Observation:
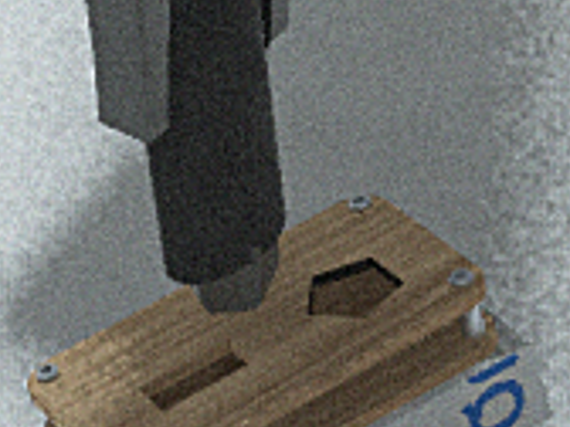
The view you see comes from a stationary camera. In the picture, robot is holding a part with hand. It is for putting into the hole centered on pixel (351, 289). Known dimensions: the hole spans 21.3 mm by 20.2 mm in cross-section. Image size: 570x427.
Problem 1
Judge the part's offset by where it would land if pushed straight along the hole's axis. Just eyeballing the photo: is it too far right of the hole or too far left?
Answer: It's too far left.
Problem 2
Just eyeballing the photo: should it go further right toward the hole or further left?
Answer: It should go further right.
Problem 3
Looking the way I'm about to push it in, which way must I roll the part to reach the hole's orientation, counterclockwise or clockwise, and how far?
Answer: Clockwise, 25°.
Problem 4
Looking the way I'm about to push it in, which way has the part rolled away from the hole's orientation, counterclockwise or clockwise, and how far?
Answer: Counterclockwise, 25°.
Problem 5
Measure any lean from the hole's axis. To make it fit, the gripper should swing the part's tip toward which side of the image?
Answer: Right
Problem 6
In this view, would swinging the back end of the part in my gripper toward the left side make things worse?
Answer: No
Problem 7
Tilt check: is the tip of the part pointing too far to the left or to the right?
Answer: left
